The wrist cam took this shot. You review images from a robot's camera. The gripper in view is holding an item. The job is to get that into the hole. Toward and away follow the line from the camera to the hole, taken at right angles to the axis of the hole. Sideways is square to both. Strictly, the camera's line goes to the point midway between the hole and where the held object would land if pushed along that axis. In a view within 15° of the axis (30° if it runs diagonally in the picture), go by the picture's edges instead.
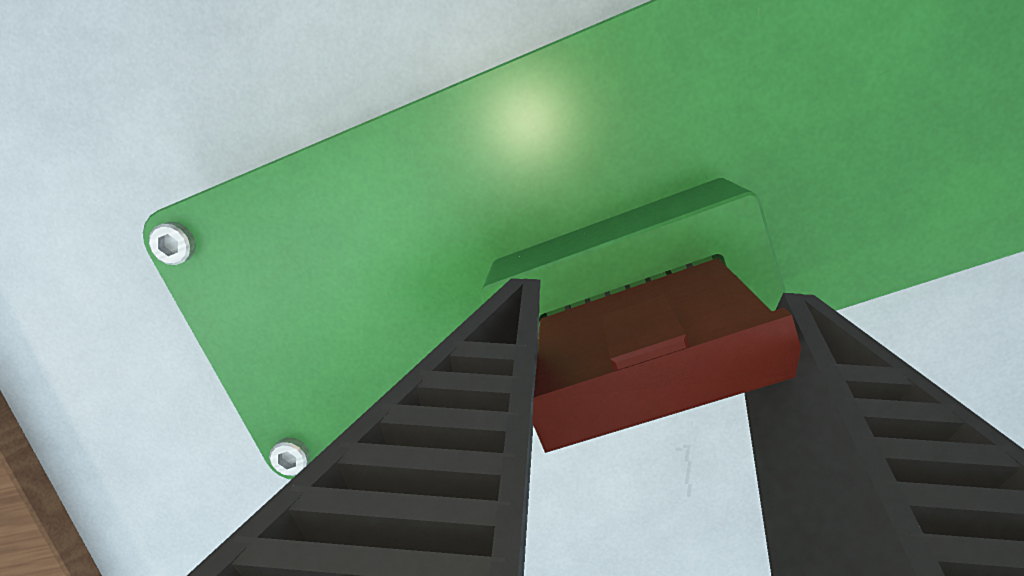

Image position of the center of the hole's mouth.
[634, 306]
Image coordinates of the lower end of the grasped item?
[633, 307]
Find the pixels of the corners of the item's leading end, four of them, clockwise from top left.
[538, 318], [719, 256], [731, 296], [553, 355]
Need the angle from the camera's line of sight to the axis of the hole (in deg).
20
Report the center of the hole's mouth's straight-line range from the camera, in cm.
8.1 cm
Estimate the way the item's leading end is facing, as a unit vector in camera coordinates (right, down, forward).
[0.07, -0.29, 0.95]
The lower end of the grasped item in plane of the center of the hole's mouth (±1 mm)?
Yes
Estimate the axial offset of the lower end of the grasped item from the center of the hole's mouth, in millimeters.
1
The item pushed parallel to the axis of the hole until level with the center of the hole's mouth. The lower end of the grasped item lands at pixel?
[632, 306]
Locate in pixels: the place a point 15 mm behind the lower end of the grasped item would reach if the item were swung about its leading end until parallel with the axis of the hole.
[649, 353]
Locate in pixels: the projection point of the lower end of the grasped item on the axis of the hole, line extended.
[635, 307]
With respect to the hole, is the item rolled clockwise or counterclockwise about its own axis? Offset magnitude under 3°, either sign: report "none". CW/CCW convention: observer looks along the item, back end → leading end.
none
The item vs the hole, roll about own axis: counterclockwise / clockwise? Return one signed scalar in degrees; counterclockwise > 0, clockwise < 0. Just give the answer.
0
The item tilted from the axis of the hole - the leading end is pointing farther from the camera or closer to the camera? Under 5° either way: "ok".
ok
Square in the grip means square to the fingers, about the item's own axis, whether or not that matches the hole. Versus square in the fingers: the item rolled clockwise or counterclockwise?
Counterclockwise
